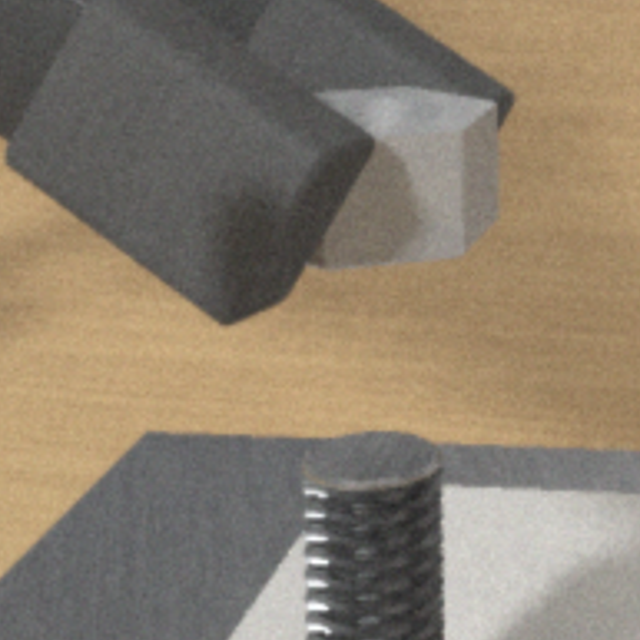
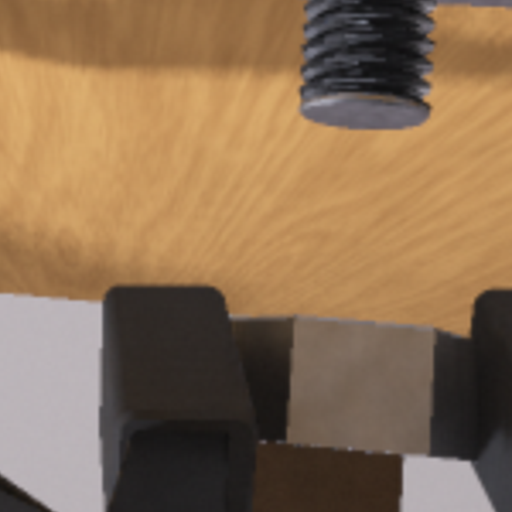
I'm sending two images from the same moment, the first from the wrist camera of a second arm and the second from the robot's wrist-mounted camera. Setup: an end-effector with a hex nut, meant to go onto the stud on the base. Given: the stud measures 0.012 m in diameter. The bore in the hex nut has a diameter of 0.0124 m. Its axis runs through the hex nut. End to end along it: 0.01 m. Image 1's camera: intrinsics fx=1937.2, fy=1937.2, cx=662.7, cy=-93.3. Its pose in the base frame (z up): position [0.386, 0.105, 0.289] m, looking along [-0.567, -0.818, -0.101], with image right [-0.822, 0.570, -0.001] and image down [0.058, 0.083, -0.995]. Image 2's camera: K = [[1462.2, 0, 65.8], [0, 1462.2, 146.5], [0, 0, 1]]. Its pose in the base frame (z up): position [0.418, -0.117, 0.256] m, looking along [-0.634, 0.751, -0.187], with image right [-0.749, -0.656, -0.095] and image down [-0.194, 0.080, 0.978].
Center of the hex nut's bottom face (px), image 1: x=368, y=233
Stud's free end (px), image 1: x=372, y=454
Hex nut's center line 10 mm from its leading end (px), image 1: x=366, y=114
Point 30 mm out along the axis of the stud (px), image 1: x=366, y=100
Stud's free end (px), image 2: x=363, y=116
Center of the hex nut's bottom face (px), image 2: x=351, y=329
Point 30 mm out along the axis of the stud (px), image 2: x=343, y=460
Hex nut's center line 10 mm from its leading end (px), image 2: x=344, y=446
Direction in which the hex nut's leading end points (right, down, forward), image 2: [0.09, -0.98, 0.19]
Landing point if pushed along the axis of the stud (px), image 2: x=363, y=116
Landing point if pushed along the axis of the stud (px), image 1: x=372, y=454
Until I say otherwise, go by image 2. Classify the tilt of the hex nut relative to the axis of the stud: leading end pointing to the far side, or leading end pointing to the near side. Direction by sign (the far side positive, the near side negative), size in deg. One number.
0
